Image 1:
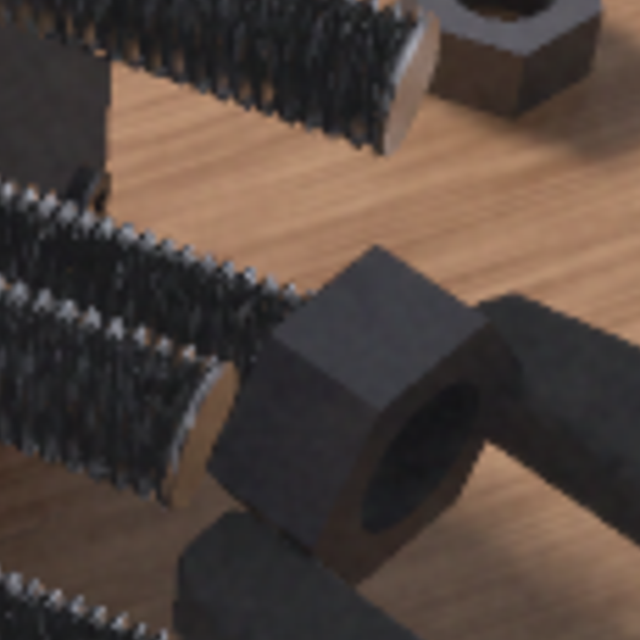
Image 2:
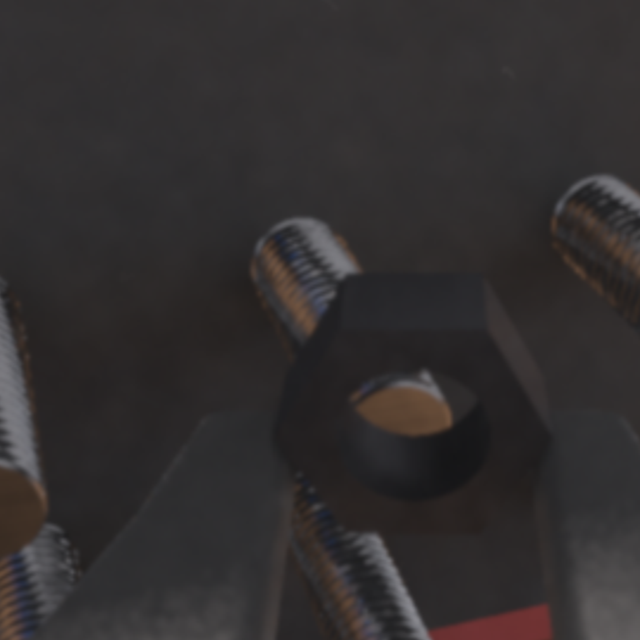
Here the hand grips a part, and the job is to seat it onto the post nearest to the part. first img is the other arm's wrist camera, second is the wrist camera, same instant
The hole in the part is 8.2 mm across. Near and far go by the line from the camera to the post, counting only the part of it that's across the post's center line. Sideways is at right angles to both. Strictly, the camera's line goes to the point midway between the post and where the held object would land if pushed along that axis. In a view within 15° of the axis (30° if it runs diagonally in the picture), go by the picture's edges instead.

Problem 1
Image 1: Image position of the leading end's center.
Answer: (308, 378)

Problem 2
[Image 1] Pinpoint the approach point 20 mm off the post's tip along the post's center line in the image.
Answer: (592, 587)

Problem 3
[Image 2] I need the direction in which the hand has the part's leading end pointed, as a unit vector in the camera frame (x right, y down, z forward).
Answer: [0.01, -0.60, 0.80]

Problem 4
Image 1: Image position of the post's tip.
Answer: (205, 438)

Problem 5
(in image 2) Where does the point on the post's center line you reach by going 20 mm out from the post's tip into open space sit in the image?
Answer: (509, 639)

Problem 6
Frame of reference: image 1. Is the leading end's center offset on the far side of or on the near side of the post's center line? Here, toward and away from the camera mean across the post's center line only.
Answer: Near side

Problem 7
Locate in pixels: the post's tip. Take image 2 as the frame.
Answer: (395, 435)

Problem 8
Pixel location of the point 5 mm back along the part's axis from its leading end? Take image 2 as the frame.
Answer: (413, 420)

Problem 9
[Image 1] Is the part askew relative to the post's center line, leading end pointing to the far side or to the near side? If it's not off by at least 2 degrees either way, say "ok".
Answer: Far side

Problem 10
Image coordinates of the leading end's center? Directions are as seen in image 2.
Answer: (413, 374)

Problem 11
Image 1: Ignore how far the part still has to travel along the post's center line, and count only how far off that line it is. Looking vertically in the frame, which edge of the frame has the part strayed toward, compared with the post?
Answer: The top edge

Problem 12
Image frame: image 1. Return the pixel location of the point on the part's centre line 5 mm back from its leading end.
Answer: (390, 436)

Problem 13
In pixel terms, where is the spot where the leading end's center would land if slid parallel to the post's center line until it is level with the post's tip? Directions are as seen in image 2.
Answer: (389, 334)

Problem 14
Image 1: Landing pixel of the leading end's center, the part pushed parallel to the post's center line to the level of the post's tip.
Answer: (212, 342)

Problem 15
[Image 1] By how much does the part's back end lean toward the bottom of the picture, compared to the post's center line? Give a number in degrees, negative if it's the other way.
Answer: 13

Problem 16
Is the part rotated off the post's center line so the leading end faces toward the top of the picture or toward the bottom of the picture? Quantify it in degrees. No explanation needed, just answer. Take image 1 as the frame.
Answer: 13 degrees up

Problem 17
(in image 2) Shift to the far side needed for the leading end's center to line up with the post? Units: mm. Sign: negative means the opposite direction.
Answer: 6.8

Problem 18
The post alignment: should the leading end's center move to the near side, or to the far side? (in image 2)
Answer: Far side
